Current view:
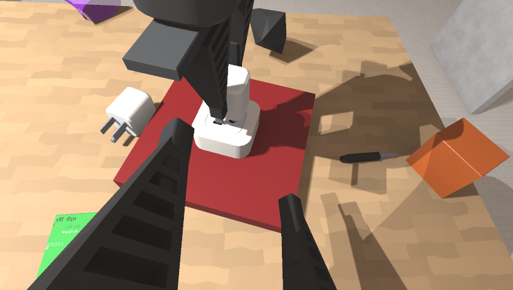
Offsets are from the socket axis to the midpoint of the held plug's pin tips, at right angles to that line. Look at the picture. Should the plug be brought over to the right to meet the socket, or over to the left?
left
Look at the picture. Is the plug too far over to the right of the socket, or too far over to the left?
right
